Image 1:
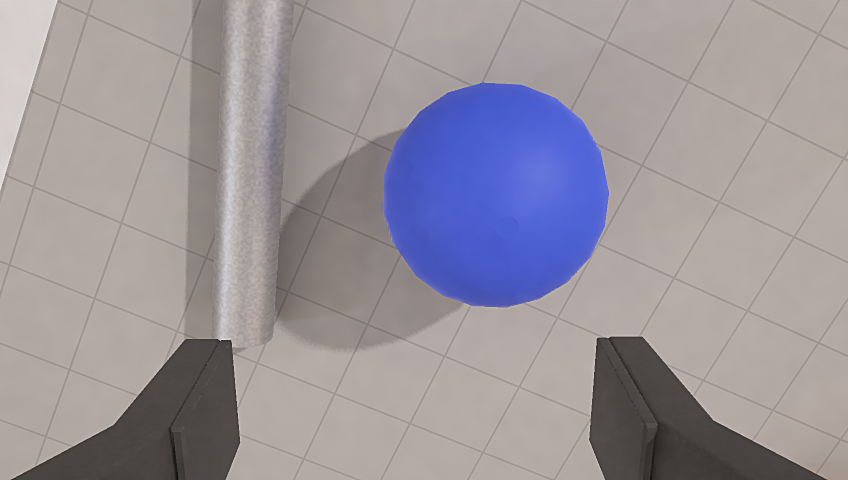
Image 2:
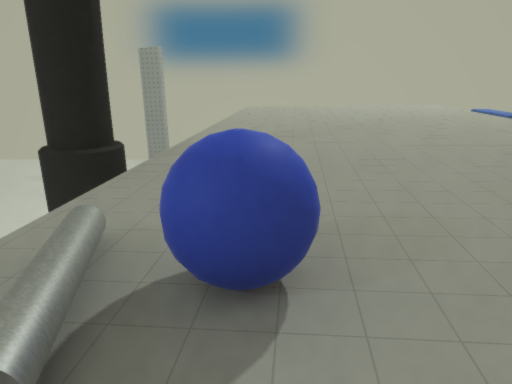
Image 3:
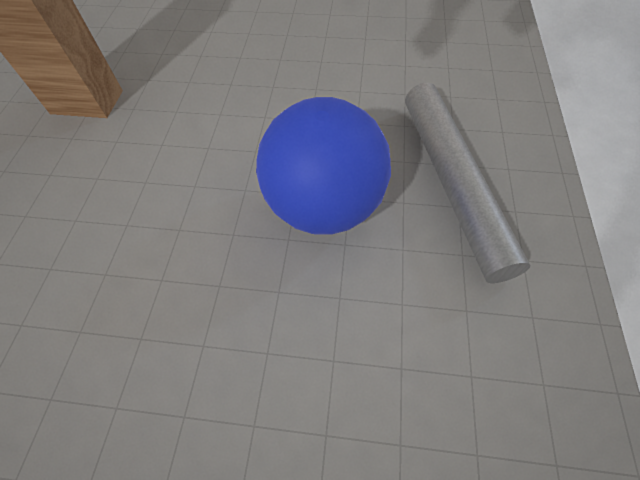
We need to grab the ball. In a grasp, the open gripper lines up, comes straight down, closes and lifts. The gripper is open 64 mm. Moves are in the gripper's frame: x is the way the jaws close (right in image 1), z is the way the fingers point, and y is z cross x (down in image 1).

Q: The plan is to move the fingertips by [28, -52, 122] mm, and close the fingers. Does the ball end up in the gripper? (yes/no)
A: no

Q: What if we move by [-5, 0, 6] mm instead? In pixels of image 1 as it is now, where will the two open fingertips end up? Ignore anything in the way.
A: [217, 376] and [560, 374]

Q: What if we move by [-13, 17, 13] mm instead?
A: [194, 436] and [509, 434]

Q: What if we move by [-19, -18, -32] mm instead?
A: [23, 387] and [509, 384]

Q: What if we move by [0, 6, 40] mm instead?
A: [277, 330] and [551, 329]
